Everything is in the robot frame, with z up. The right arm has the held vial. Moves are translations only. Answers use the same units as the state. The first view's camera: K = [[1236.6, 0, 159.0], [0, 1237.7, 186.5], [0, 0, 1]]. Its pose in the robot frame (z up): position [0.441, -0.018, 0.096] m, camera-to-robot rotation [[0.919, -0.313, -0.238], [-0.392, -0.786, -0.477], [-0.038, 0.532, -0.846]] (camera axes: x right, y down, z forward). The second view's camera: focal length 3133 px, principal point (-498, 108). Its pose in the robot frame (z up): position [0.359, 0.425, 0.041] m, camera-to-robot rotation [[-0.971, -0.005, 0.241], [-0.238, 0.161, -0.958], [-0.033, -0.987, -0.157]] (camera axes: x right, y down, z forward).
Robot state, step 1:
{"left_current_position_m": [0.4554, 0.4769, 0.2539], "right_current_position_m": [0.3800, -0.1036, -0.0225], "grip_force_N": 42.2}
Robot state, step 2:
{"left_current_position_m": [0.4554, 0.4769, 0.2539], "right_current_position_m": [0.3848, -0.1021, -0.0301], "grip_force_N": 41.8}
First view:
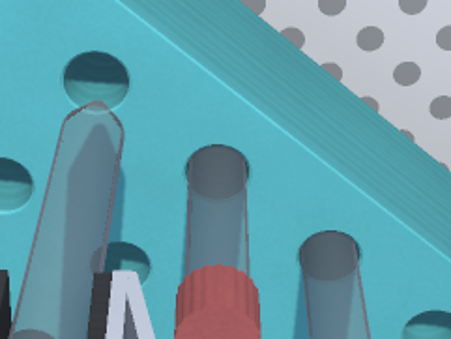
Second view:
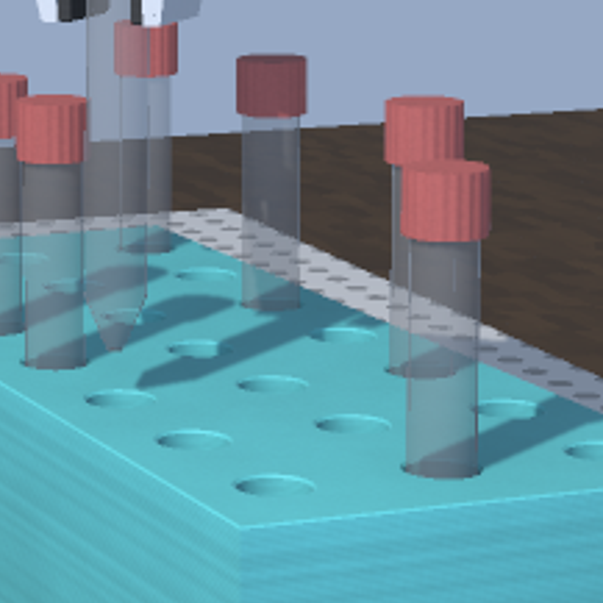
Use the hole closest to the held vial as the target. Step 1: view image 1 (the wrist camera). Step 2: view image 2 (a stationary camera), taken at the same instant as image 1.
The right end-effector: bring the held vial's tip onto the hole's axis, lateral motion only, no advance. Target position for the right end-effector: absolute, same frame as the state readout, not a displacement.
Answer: [0.3839, -0.1017, -0.0301]
